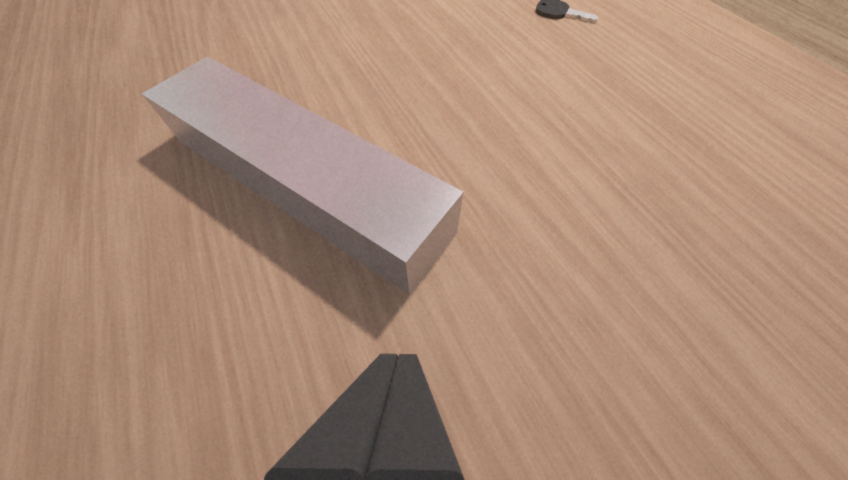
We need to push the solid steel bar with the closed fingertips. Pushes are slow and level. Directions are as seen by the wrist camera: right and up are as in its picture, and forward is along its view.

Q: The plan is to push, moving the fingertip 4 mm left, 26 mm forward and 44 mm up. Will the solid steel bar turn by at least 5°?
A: Yes.
